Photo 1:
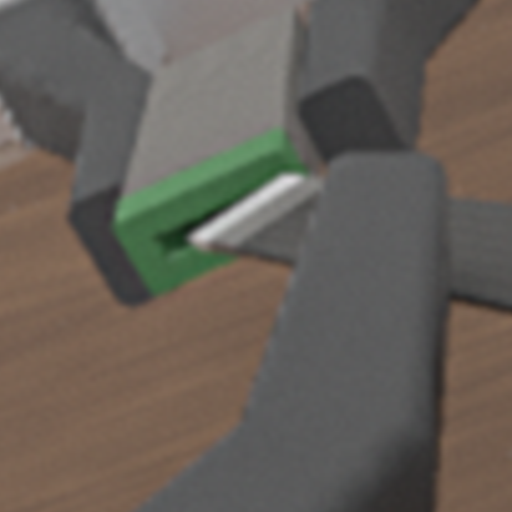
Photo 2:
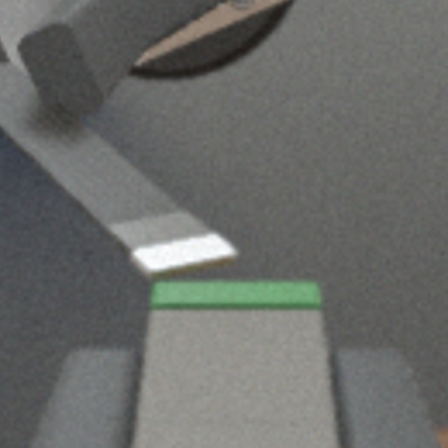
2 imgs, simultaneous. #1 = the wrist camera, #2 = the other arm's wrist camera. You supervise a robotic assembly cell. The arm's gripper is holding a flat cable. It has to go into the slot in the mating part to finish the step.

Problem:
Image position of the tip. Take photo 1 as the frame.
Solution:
(241,211)
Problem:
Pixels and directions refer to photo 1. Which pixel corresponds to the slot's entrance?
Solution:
(215,223)
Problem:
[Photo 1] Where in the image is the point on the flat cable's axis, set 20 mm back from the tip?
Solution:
(340,227)
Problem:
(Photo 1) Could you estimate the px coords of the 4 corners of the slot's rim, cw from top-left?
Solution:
(157,239), (264,190), (274,208), (168,257)
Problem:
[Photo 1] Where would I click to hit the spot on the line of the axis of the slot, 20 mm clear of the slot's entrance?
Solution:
(197,333)
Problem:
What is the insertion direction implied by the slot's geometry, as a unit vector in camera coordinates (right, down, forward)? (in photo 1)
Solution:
[-0.07, -0.41, 0.91]
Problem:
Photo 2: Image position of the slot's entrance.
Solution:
(236,318)
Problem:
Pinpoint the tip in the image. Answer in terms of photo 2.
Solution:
(194,265)
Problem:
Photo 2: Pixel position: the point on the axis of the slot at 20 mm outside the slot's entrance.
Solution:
(236,239)
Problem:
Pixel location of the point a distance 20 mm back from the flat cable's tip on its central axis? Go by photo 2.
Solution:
(105,184)
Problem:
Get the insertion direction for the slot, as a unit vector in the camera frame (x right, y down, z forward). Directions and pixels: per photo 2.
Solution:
[0.00, 0.44, -0.90]
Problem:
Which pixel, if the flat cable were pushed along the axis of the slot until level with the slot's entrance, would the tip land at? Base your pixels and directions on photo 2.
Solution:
(192,293)
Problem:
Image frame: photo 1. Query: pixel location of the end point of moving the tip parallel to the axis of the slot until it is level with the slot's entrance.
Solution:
(246,178)
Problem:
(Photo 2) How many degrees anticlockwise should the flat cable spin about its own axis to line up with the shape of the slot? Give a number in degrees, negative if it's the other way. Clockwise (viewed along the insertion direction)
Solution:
-1
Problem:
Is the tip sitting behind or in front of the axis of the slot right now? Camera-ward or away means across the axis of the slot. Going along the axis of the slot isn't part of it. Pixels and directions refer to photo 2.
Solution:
In front
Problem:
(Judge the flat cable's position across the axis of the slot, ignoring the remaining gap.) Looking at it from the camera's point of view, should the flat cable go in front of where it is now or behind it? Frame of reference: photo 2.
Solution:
behind
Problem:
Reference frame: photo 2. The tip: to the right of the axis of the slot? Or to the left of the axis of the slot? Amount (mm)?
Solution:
4 mm left
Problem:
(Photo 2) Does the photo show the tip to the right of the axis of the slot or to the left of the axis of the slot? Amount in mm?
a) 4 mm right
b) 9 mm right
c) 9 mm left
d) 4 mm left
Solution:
d
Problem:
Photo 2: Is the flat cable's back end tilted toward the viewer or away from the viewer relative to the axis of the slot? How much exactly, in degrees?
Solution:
6 degrees toward
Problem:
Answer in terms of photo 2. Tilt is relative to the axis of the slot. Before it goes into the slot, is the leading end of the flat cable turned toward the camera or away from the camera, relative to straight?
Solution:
away
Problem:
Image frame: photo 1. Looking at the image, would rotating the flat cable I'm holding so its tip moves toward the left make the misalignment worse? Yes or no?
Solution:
Yes
